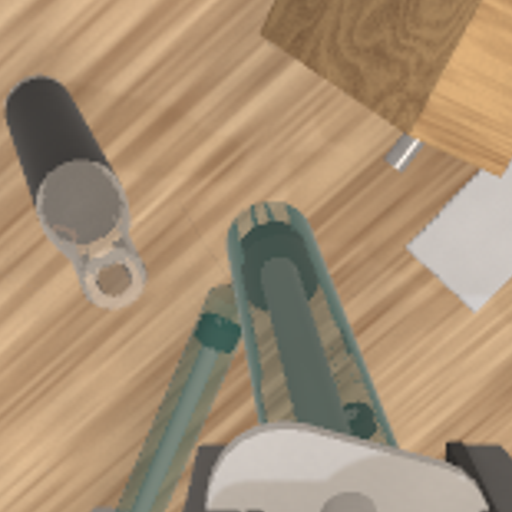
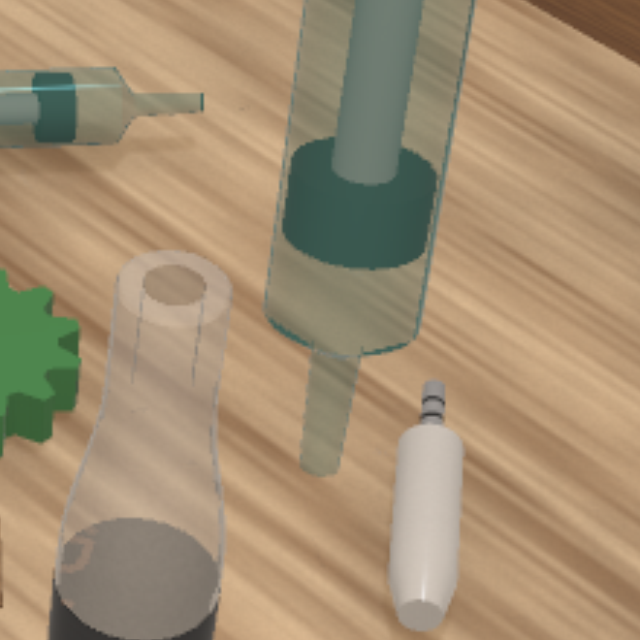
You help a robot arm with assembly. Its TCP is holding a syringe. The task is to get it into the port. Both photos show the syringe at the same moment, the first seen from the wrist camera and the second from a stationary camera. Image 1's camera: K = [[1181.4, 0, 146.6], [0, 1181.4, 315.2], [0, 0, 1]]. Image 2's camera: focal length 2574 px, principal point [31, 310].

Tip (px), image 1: [260, 212]
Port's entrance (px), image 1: [114, 279]
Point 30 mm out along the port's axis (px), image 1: [149, 359]
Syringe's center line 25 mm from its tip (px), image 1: [276, 265]
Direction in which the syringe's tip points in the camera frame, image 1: [0.00, -0.39, 0.92]
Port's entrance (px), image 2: [174, 285]
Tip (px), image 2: [318, 465]
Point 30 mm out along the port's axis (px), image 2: [207, 20]
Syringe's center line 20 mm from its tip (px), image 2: [349, 264]
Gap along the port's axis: 0.5 mm
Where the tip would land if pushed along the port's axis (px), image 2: [318, 469]
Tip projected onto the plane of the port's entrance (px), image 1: [259, 211]
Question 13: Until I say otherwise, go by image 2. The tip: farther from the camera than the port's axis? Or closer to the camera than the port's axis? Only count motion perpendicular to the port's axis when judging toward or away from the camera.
Closer
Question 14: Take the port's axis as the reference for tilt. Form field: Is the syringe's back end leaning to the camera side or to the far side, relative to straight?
The back end leans 11° to the far side.
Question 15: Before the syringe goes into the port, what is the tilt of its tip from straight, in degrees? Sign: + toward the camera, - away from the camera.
+11°
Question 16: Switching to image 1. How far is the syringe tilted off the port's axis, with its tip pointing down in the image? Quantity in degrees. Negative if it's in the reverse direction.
1
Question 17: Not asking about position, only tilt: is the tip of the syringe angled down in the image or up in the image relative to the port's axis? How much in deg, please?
1° down
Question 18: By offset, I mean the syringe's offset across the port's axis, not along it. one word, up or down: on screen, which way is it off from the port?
up
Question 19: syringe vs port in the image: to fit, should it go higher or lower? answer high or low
low
